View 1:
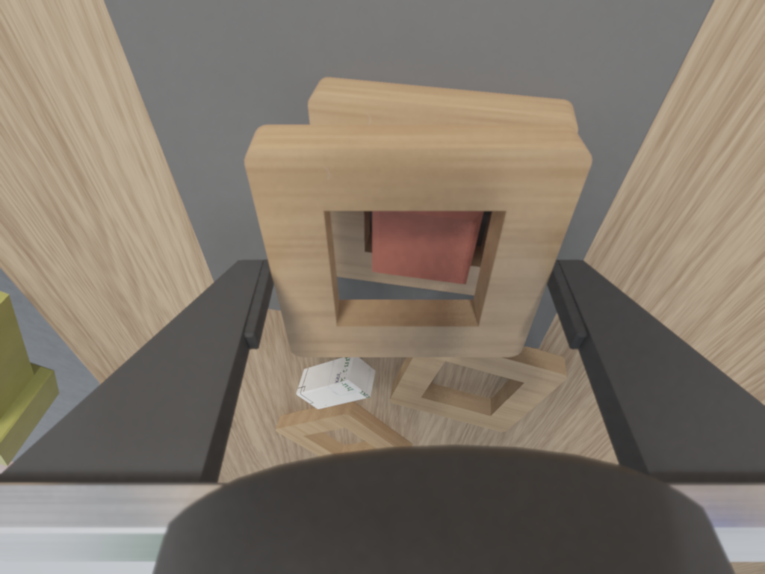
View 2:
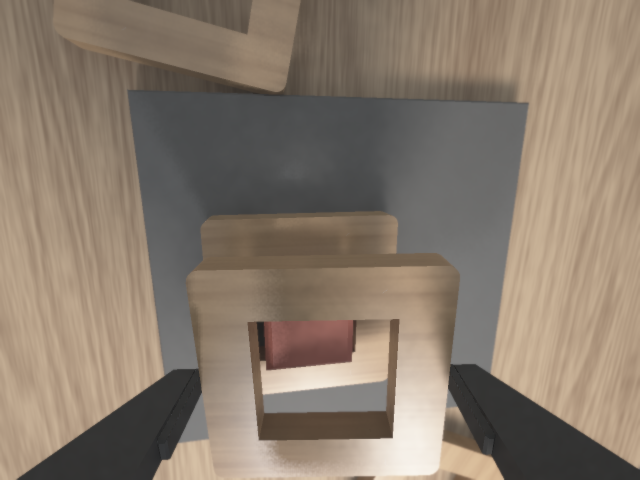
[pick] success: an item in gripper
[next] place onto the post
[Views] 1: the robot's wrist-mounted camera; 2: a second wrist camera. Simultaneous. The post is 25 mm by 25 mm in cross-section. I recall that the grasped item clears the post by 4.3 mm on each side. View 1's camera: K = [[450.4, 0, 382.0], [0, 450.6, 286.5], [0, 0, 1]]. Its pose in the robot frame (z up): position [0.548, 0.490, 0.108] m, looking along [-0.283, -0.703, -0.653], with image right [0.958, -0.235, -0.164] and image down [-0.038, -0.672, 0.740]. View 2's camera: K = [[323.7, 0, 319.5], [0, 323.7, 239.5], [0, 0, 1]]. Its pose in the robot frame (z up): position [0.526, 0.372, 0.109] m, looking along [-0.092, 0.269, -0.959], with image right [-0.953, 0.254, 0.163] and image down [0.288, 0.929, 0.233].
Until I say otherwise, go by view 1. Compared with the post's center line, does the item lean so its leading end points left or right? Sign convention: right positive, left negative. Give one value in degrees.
-9
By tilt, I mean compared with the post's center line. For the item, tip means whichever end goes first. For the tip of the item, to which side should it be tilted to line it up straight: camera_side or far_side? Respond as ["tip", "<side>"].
["tip", "camera_side"]
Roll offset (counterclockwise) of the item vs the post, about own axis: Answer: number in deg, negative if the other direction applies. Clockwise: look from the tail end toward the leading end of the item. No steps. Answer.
1
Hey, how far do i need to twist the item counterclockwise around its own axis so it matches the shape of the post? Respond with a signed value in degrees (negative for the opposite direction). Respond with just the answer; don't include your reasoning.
-1
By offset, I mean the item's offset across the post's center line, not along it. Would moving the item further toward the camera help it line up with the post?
No
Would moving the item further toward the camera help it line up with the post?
No
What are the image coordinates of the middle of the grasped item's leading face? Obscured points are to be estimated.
[409, 248]
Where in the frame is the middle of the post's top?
[421, 248]
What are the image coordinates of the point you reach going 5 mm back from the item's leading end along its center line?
[410, 263]
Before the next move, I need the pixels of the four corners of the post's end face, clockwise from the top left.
[379, 209], [473, 220], [459, 283], [378, 272]
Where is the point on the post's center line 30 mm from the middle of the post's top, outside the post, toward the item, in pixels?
[405, 352]
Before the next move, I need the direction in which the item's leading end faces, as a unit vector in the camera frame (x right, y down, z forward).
[0.00, -0.72, 0.70]
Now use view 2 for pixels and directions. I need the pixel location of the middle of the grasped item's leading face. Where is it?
[324, 360]
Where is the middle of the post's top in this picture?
[310, 330]
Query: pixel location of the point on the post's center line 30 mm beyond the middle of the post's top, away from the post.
[332, 411]
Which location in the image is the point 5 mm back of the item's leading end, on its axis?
[324, 373]
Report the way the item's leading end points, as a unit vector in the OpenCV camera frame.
[0.00, -0.28, 0.96]
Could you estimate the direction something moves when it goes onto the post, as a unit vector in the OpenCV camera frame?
[-0.16, -0.23, 0.96]
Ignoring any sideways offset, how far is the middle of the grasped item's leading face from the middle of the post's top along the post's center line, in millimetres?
6 mm
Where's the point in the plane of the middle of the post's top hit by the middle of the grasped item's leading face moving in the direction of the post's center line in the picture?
[320, 347]
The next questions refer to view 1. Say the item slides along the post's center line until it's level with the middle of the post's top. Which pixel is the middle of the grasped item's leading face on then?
[412, 230]
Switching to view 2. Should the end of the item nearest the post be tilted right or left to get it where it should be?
left
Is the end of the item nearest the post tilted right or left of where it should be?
right
